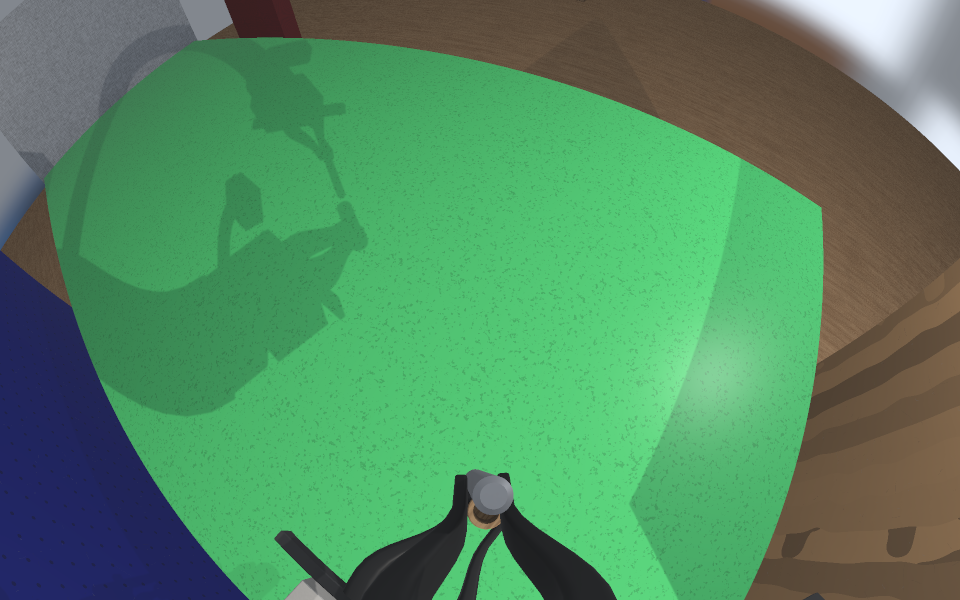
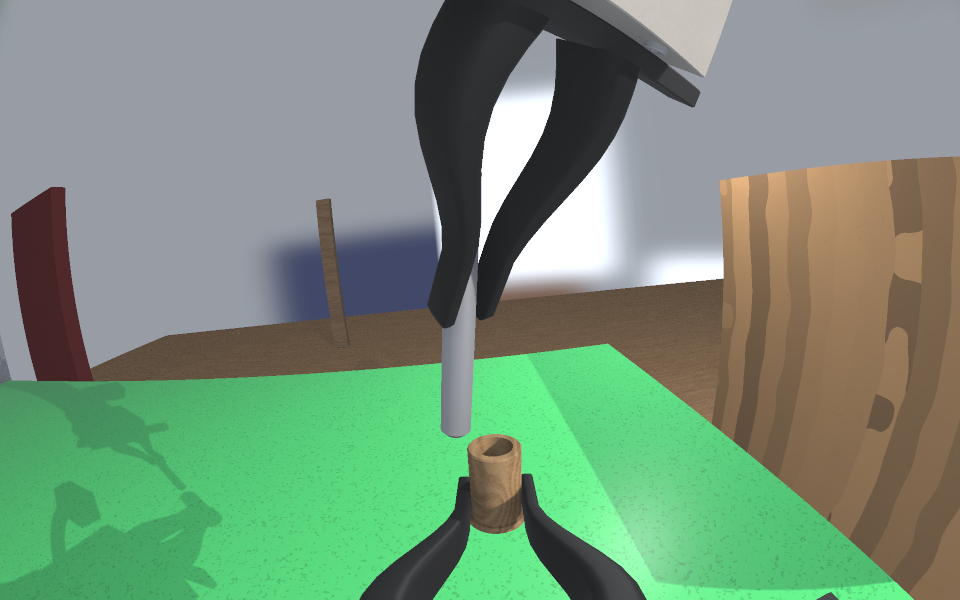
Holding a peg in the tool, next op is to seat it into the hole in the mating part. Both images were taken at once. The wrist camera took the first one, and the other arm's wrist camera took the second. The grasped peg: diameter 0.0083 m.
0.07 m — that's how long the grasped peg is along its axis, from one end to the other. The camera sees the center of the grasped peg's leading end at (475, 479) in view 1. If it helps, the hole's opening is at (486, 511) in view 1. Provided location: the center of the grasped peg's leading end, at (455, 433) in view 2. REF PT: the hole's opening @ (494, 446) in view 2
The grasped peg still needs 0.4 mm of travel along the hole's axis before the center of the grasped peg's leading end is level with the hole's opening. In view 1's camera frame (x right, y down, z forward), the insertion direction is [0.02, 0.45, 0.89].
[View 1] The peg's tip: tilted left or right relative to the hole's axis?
Left
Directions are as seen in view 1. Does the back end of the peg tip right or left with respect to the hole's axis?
Right
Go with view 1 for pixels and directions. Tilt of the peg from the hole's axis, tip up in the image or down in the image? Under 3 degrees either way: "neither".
Up
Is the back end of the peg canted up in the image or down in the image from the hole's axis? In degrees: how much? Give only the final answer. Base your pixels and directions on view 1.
Down, 4 degrees
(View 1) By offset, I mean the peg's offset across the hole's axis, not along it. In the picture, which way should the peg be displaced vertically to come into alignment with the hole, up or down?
Down
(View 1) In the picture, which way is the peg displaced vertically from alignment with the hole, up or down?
Up
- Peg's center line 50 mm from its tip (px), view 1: (485, 489)
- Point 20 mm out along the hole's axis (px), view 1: (486, 514)
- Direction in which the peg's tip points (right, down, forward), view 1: [-0.05, 0.39, 0.92]
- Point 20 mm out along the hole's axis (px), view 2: (491, 375)
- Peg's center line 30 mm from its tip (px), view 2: (458, 329)
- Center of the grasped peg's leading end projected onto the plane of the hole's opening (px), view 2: (455, 434)
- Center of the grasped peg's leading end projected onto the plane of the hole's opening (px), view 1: (475, 479)
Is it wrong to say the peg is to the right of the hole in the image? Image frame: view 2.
Yes
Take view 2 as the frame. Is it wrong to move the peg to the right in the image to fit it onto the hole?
No
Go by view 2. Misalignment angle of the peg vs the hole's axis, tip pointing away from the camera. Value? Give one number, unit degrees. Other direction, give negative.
+1
